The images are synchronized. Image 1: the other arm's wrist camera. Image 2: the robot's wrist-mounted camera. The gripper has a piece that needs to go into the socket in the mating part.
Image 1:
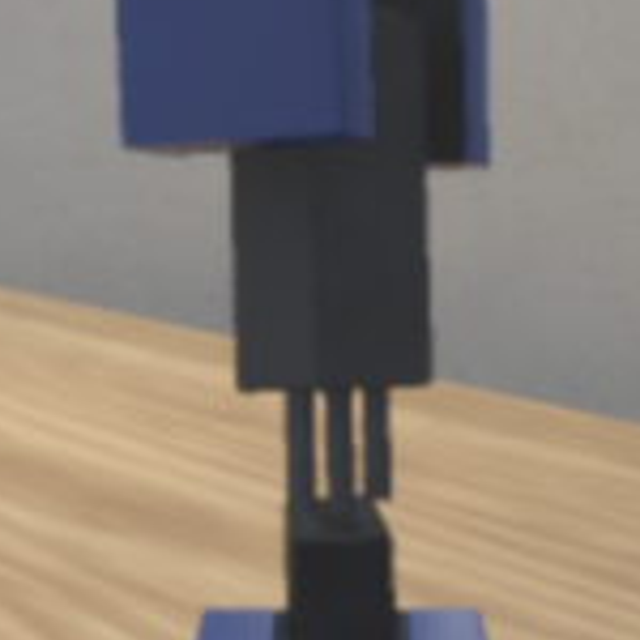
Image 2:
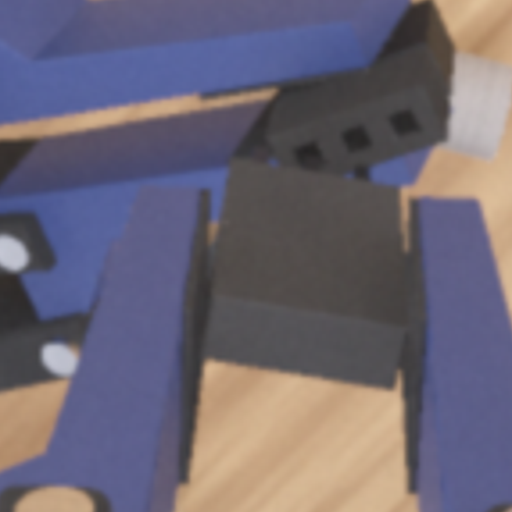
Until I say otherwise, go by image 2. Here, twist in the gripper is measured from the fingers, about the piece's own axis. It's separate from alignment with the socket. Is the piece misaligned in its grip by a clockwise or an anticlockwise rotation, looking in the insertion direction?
Clockwise
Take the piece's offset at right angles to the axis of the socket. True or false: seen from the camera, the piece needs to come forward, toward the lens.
True
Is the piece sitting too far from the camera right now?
Yes
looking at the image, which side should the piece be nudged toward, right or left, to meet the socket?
right
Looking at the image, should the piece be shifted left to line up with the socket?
No
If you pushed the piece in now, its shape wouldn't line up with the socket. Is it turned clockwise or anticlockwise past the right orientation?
It's turned clockwise past it.
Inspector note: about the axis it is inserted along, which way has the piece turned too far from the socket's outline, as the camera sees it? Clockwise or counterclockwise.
clockwise
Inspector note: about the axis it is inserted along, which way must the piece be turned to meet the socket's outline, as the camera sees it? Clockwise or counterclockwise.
counterclockwise
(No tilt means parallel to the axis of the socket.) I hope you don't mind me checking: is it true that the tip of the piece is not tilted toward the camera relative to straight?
Yes
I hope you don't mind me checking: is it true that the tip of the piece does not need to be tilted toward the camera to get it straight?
No
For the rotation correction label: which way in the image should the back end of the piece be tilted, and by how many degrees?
Left, 5°
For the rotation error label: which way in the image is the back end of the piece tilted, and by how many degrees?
Right, 5°
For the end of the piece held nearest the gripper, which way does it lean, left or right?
right
